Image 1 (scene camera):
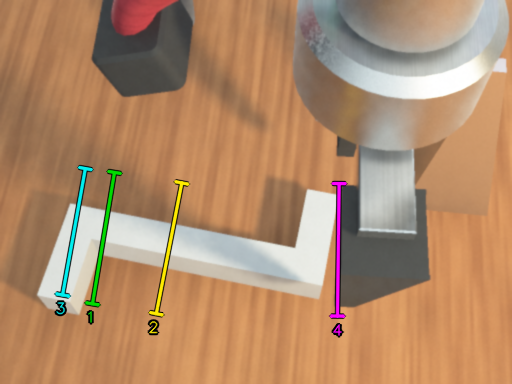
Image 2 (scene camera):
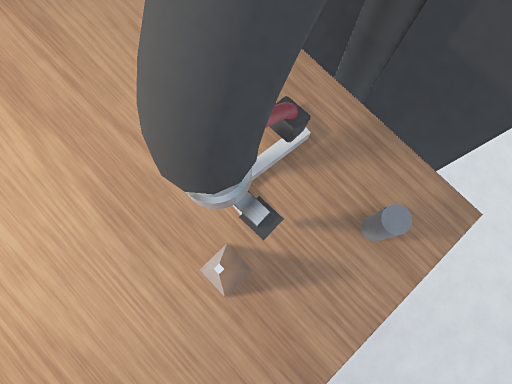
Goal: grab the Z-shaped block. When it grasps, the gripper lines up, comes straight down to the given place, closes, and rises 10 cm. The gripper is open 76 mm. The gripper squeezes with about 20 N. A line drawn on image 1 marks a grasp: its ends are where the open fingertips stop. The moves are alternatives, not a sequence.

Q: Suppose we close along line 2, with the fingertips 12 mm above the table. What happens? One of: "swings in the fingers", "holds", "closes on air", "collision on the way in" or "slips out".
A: holds

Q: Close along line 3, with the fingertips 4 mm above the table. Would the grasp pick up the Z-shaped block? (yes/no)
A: no

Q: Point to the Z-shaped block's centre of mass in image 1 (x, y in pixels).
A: (194, 251)

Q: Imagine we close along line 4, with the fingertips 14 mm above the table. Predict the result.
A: A finger catches its edge, and pushes it aside.
